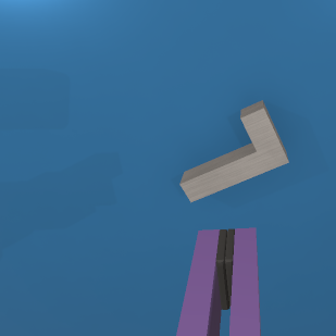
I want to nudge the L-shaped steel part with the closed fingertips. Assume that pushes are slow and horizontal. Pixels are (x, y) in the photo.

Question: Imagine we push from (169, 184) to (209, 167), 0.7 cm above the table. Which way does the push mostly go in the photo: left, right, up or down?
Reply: right

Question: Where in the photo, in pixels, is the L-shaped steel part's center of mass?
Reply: (240, 157)

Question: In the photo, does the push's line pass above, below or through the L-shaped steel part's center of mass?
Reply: Through it

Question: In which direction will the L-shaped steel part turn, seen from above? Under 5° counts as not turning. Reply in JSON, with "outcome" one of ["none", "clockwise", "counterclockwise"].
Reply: {"outcome": "none"}
